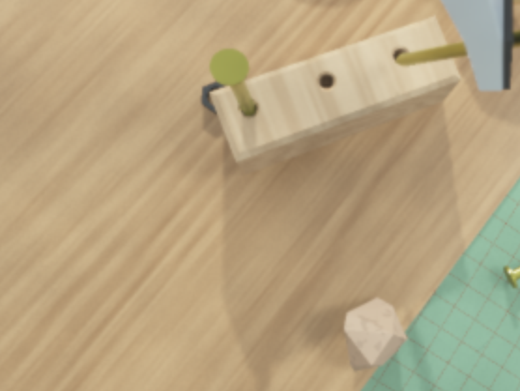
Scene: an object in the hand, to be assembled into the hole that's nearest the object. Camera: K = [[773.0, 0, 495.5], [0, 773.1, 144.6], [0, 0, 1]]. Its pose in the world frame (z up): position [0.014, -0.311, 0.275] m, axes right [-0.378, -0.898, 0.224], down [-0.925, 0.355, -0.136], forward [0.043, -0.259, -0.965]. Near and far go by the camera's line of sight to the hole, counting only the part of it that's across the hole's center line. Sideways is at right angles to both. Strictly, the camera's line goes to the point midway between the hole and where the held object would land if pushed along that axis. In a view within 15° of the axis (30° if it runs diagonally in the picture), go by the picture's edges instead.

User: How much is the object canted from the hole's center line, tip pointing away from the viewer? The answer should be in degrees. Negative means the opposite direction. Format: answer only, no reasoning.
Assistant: 0
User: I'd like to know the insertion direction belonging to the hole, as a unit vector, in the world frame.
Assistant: [0.00, 0.00, -1.00]
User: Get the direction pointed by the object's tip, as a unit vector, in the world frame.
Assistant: [0.25, 0.26, -0.93]
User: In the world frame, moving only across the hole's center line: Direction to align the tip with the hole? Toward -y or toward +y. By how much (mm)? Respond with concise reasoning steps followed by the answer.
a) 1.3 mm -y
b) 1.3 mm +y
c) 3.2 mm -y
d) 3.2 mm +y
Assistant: Move to the right ≈ 0.7 mm, along [-0.69, -0.72, 0.00]
Move away from the viewer ≈ 3.9 mm, along [0.72, -0.69, 0.00]
y: 0.7 × -0.72 + 3.9 × -0.69 = -3.2 mm
Answer: c
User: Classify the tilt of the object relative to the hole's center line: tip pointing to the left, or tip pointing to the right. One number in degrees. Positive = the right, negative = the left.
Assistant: -21
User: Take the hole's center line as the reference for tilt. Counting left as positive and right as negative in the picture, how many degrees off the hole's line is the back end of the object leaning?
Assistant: -21°
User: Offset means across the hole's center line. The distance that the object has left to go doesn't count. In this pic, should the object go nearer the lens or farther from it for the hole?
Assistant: Farther
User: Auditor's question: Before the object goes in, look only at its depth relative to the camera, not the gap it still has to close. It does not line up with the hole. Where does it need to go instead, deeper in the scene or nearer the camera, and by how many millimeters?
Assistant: Deeper in the scene, 3.9 mm
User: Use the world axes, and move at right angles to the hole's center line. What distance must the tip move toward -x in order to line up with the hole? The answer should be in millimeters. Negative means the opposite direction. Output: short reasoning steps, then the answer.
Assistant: Move to the right ≈ 0.7 mm, along [-0.69, -0.72, 0.00]
Move away from the viewer ≈ 3.9 mm, along [0.72, -0.69, 0.00]
x: 0.7 × -0.69 + 3.9 × 0.72 = 2.3 mm
Answer: -2.3
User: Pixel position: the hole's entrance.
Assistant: (400, 55)
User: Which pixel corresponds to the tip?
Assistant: (395, 61)
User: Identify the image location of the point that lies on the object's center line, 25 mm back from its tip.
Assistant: (433, 54)
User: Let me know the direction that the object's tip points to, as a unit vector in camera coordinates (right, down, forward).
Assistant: [-0.53, -0.01, 0.85]
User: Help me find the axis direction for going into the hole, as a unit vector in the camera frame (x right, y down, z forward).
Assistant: [-0.22, 0.14, 0.96]
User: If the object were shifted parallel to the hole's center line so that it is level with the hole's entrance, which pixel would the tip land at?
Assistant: (393, 65)
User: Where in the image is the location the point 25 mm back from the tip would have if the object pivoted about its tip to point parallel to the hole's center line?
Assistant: (404, 39)
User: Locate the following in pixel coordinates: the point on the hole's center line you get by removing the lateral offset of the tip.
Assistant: (402, 51)
